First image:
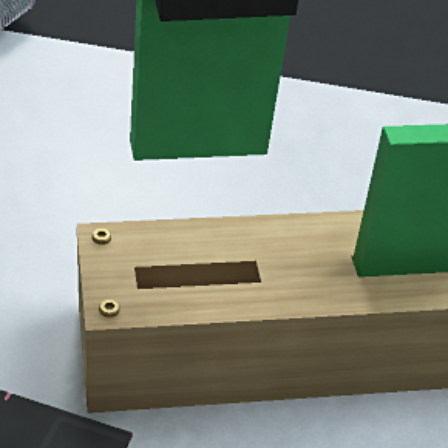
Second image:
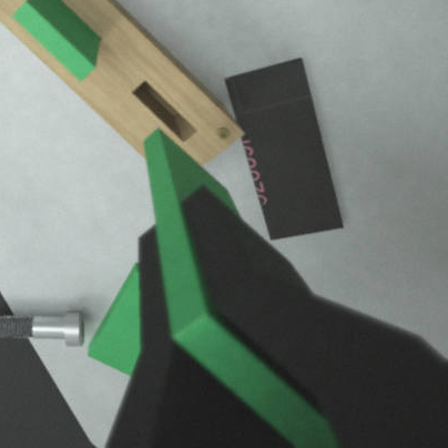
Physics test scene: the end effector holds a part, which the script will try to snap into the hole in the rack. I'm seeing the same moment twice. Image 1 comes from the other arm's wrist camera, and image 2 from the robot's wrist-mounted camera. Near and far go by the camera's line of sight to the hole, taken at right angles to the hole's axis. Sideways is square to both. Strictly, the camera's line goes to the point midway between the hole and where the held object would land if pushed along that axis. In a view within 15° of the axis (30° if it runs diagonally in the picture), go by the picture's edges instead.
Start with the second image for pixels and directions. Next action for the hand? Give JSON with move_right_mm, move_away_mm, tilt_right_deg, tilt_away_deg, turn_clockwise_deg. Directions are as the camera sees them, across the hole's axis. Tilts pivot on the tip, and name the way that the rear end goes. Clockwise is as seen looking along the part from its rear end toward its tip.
{"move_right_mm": -1.0, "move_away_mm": -1.8, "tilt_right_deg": 0, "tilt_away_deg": 2, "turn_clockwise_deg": 2}
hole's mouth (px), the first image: [197, 274]
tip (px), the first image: [198, 148]
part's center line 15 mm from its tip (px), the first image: [205, 86]
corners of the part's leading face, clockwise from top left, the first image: [129, 141], [260, 136], [267, 155], [133, 161]
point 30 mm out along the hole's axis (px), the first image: [206, 170]
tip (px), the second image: [184, 164]
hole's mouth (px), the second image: [164, 111]
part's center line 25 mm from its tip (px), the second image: [203, 219]
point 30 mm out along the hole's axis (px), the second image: [176, 150]
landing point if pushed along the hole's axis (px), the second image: [168, 115]
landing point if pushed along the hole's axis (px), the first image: [188, 275]
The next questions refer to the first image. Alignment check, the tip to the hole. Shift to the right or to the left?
right
